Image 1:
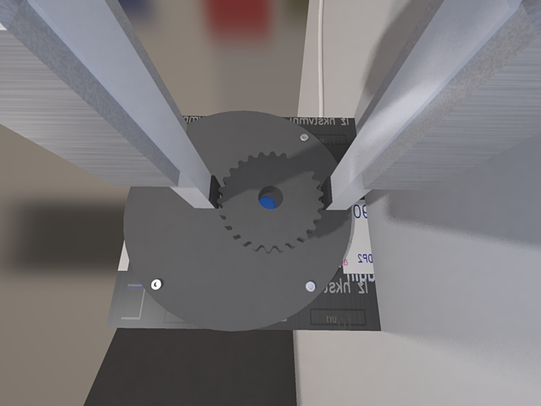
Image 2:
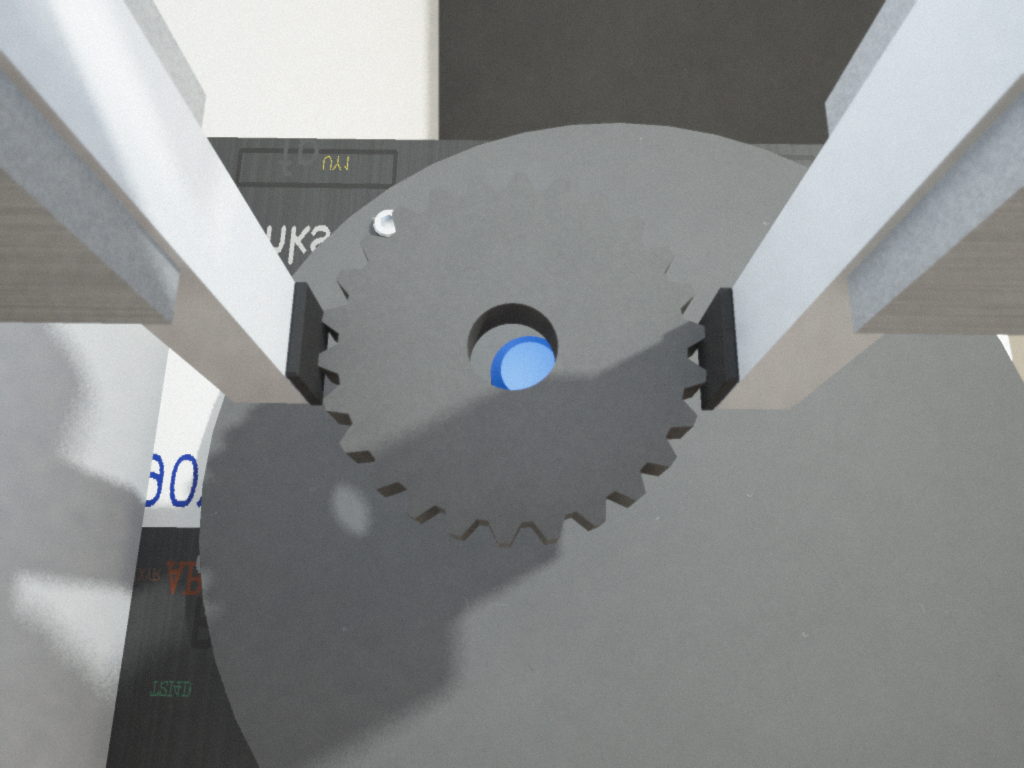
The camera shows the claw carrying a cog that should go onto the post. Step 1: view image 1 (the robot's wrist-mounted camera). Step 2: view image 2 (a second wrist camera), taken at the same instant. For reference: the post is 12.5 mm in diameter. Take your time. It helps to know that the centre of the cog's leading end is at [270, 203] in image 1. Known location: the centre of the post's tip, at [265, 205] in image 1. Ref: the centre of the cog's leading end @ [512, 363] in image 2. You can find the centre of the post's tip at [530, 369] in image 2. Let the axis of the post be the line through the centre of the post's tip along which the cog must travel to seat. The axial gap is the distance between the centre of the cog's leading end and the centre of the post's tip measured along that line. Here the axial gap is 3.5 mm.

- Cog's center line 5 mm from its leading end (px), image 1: [270, 199]
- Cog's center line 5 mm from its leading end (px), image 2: [512, 353]
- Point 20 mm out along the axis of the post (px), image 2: [534, 321]
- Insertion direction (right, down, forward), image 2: [0.00, 0.30, 0.95]
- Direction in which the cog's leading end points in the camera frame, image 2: [0.00, 0.26, 0.96]
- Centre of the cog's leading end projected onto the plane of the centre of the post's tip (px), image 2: [512, 371]
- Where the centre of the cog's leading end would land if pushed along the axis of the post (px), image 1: [270, 204]

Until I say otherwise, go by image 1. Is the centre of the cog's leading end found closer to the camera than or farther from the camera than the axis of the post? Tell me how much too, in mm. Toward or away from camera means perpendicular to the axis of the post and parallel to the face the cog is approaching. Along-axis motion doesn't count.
Farther, 0.2 mm

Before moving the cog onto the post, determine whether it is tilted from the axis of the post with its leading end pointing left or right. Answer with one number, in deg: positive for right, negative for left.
0

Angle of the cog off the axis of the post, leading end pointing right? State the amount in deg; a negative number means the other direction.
0

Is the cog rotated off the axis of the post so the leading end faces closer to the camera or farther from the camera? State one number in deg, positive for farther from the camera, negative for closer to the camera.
-2

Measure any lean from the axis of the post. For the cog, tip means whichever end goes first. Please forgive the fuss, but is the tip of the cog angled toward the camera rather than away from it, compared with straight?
Yes

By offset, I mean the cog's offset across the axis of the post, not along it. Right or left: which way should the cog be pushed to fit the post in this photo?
It should be pushed to the left.

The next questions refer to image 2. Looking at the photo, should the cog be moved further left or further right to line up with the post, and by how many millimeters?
Further right, 2.8 mm
